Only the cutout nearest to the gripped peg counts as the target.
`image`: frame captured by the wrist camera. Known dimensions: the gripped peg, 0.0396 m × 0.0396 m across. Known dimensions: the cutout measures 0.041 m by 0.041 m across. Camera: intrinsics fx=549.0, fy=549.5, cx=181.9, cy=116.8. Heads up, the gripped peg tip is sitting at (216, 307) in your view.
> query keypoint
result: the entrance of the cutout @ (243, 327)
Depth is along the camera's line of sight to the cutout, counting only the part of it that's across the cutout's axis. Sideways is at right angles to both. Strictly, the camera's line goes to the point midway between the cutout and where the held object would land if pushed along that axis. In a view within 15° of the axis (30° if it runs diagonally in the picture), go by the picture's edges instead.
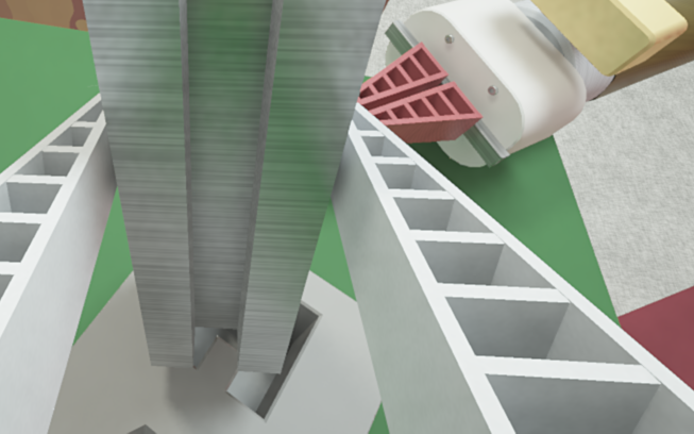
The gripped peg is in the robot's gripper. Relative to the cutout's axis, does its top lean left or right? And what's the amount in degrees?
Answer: Left, 10°
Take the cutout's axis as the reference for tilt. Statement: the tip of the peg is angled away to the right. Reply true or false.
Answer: true
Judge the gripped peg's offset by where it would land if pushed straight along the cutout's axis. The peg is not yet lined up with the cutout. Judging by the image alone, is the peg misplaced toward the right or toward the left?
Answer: Toward the left
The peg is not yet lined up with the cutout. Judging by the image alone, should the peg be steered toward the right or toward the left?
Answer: Toward the right
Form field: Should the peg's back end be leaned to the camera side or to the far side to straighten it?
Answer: The back end should be leaned 2° to the camera side.
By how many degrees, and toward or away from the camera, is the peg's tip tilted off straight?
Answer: 2 degrees, toward the camera.
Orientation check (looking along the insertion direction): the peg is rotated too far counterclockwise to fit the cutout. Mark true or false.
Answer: True
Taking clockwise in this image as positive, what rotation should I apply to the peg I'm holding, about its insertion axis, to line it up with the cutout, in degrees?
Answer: +31°
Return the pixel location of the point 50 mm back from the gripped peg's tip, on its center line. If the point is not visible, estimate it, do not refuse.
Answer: (220, 224)
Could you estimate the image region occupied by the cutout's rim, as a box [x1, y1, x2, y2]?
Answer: [163, 256, 319, 410]
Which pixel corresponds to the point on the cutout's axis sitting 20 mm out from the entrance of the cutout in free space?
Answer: (255, 309)
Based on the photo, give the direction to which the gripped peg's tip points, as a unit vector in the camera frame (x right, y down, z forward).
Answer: [0.03, 0.69, 0.72]
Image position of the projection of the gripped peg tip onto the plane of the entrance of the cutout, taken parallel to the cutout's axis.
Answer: (210, 320)
